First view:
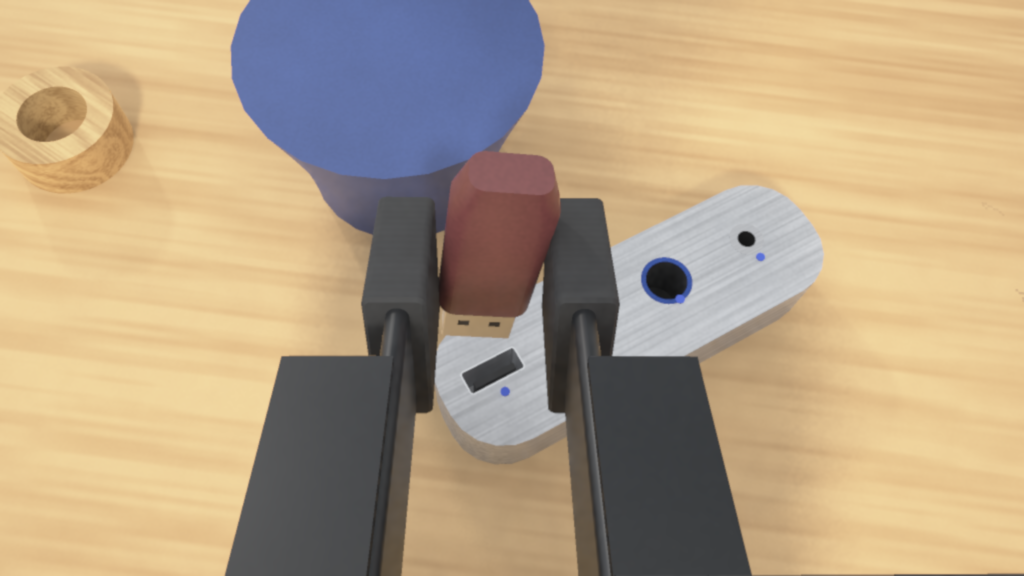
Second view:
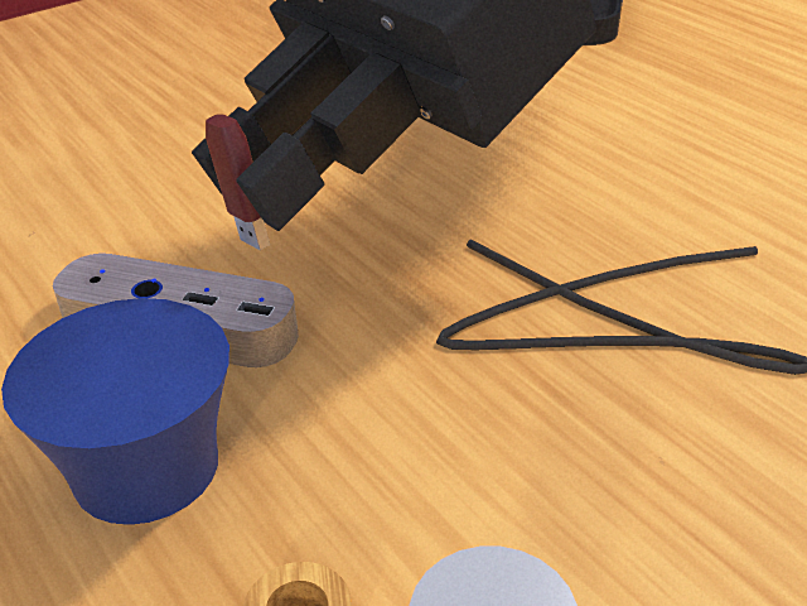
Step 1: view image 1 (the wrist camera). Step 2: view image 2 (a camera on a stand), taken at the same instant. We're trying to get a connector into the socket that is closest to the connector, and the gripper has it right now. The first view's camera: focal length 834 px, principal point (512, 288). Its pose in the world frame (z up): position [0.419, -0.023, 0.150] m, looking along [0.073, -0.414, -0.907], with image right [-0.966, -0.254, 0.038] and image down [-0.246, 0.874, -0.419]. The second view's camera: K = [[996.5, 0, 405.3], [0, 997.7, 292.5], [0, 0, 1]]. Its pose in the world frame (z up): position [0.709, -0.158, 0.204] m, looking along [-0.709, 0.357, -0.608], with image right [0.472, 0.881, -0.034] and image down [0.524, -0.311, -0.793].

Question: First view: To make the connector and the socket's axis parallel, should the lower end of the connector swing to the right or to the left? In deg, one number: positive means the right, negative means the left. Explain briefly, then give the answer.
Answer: Lower end at (475, 326)
30 mm back along its center line: (496, 237)
If it were straight, that would be at (475, 247)
The difference has a component of 21.0 px to the right
At about 6.88 px/mm, that's 21.0 / 6.88 = 3.1 mm
Its rear end leans asin(3.1 / 30) = 6° that way, so its lower end points to the left
=> 6
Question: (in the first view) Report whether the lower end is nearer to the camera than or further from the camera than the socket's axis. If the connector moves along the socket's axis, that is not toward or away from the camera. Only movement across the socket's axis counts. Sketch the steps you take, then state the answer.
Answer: The first view: lower end at (475, 326), socket at (492, 370)
The second view: lower end at (255, 242), socket at (255, 308)
Let g be the gap along the axis, d the offset away from the first view's camera, and s the offset to the right in the first view
s ≈ -3.5 mm
In the first view it looks 7.7 mm out along the axis: 0.33 g + 0.94 d + 0.03 s = 7.7
In the second view it looks 22.3 mm out along the axis: 0.79 g - 0.3 d + 0.53 s = 22.3
Solving: g = 29.8 mm, d = -2.1 mm
=> Nearer
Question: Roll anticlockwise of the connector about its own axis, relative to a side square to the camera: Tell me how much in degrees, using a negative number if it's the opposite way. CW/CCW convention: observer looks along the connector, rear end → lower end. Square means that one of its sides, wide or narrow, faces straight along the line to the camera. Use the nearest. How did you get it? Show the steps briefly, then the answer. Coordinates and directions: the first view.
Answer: Across its lower end, its midline runs from (441, 324) to (509, 327)
Square to the camera, that would run from (442, 318) to (508, 333)
So it's rolled about 12° anticlockwise
=> 12
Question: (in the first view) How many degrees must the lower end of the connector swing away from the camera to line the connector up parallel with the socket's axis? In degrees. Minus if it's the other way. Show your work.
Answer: Lower end at (475, 326)
30 mm back along its center line: (496, 237)
If it were straight, that would be at (475, 247)
The difference has a component of 11.5 px further from the camera
At about 6.08 px/mm, that's 11.5 / 6.08 = 1.9 mm
Its rear end leans asin(1.9 / 30) = 4° that way, so its lower end points nearer to the camera
=> 4
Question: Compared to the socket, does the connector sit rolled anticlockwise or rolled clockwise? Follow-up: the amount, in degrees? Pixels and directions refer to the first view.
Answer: Clockwise, 29°
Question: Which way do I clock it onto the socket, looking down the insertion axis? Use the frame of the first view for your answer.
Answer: Counterclockwise
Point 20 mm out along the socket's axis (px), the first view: (494, 335)
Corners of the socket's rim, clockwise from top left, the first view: (460, 374), (512, 347), (524, 367), (472, 394)
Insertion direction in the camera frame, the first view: [-0.04, 0.42, 0.91]
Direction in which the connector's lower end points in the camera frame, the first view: [-0.14, 0.47, 0.87]
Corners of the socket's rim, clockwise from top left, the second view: (242, 301), (274, 307), (268, 315), (236, 310)
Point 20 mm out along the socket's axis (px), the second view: (248, 263)
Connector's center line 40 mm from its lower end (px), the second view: (225, 137)
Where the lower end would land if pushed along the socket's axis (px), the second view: (265, 310)
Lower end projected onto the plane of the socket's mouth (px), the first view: (475, 379)
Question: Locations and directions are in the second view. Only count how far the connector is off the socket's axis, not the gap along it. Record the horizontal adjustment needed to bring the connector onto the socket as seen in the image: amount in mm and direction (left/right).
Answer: 3.5 mm left
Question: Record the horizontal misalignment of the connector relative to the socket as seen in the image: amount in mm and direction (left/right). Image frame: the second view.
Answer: 3.5 mm right
